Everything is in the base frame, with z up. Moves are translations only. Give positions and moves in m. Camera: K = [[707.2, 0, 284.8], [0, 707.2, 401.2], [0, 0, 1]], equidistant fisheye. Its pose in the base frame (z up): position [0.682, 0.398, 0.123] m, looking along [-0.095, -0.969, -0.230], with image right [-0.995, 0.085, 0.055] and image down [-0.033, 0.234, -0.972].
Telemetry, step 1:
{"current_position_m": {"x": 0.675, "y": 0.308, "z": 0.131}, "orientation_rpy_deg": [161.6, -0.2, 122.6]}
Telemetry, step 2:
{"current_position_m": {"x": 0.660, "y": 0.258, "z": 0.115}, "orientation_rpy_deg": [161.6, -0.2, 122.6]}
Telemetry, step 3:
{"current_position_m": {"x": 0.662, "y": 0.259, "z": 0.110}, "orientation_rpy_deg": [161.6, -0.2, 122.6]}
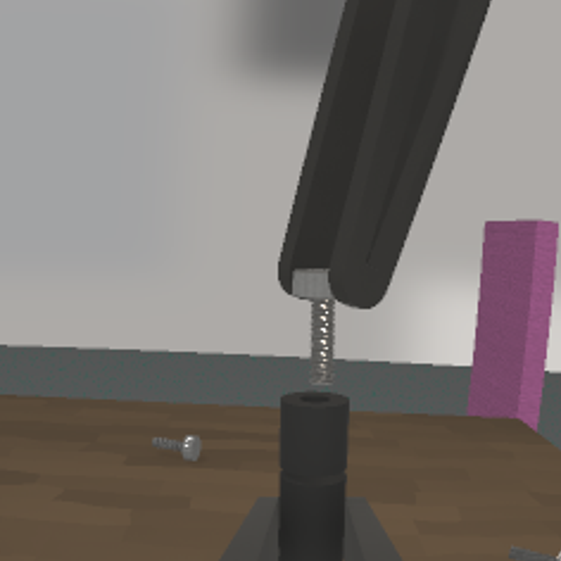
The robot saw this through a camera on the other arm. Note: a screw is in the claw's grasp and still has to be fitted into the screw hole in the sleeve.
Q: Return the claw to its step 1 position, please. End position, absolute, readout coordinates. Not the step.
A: {"x": 0.675, "y": 0.308, "z": 0.131}
